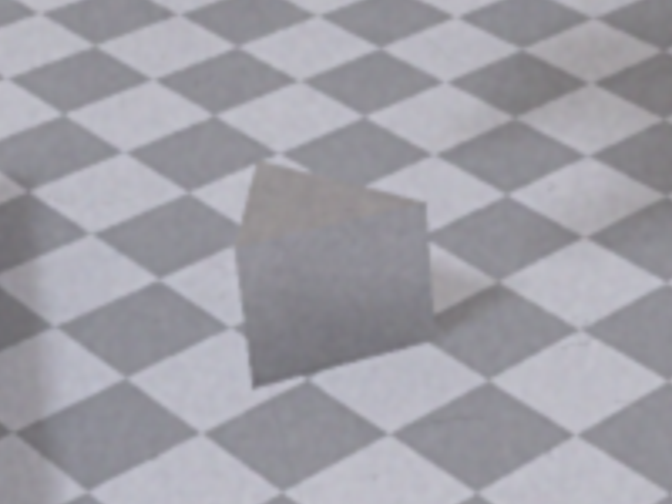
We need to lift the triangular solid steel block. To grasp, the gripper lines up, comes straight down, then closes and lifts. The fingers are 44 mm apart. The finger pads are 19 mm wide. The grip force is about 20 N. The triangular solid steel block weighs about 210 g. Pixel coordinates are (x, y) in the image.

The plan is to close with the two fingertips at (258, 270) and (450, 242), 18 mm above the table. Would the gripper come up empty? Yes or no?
Yes
